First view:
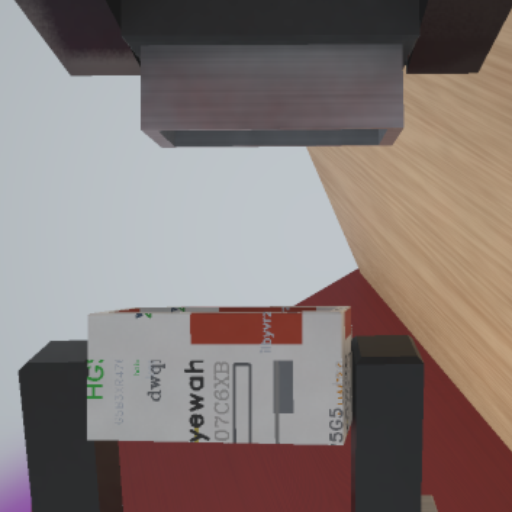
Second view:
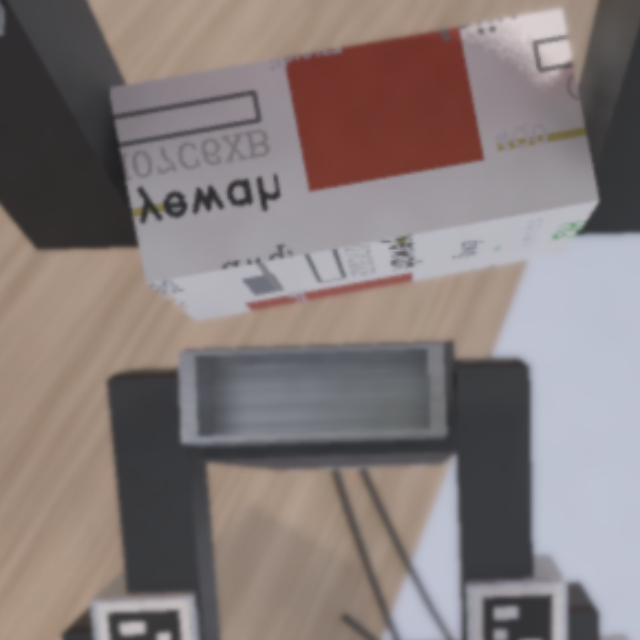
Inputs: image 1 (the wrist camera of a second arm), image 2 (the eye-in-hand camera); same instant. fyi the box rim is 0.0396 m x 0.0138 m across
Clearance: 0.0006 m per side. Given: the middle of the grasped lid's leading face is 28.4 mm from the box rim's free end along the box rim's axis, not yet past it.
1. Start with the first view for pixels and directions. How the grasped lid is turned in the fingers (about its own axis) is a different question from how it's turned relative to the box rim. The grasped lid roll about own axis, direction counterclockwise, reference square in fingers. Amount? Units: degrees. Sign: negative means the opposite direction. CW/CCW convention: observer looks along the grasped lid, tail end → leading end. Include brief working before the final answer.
Across its leading end, its midline runs from [112, 310] to [346, 308]
Square in the fingers, that would run from [105, 311] to [346, 307]
So it's rolled about 9° counterclockwise
So: +9
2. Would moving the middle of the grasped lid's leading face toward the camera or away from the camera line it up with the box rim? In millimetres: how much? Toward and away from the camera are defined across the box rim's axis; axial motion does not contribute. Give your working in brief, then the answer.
Leading end at [226, 309], box rim at [275, 138]
Gap along the axis ≈ 28.4 mm
Pushed straight on, it lands at [226, 159]
Its miss has a component of 21.7 px away from the camera
Scale that way ≈ 1.08 px/mm
Offset = 21.7 / 1.08 = 20.1 mm
So: 20.1 mm toward
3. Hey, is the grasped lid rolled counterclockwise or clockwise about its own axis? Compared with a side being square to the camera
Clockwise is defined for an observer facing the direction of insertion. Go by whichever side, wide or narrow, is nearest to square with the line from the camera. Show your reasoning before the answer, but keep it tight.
Across its leading end, its midline runs from [112, 310] to [346, 308]
Square to the camera, that would run from [101, 312] to [345, 306]
So it's rolled about 16° counterclockwise
So: Counterclockwise
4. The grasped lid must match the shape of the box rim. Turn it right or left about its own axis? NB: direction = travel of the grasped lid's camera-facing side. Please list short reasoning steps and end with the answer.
Across its leading end, its midline runs from [112, 310] to [346, 308]
Matched to the box rim, that would run from [105, 311] to [346, 307]
So it's rolled about 9° left
So: Right
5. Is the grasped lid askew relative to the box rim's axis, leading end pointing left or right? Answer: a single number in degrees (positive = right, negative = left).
0
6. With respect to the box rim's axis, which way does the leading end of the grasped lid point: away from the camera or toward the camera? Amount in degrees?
0°
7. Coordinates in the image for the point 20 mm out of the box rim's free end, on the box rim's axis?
[276, 262]
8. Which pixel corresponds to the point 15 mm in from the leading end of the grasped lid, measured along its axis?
[227, 390]
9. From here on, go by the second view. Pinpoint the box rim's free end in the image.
[313, 392]
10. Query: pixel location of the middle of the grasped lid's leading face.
[367, 208]
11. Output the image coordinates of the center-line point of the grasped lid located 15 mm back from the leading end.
[360, 168]
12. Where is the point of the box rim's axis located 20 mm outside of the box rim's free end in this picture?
[296, 377]
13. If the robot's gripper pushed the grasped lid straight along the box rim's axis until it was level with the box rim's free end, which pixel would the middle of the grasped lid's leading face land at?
[377, 262]
